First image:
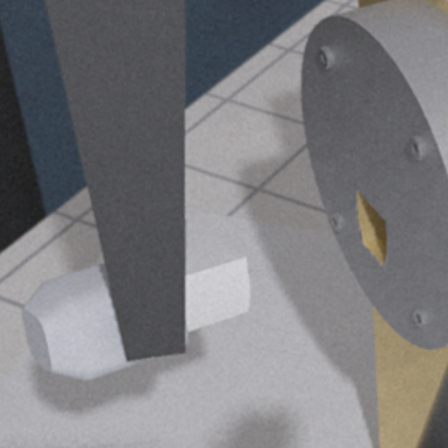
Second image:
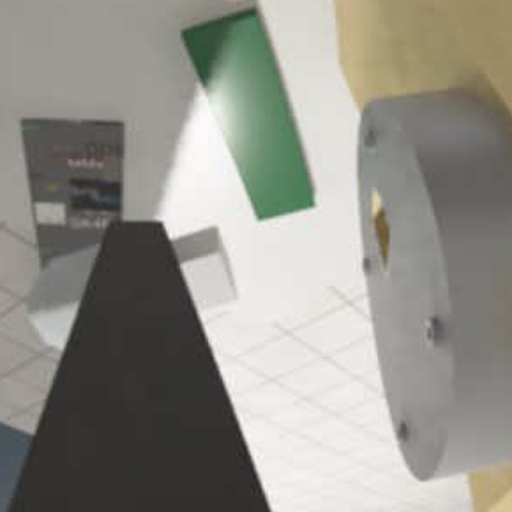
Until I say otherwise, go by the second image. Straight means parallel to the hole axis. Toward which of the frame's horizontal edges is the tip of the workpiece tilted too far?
Toward the top edge

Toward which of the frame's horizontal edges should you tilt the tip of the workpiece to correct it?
Toward the bottom edge

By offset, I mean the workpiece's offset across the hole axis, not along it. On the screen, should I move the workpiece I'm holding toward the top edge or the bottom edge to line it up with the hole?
top

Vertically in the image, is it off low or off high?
Low

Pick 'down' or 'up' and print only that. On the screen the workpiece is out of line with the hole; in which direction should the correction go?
up
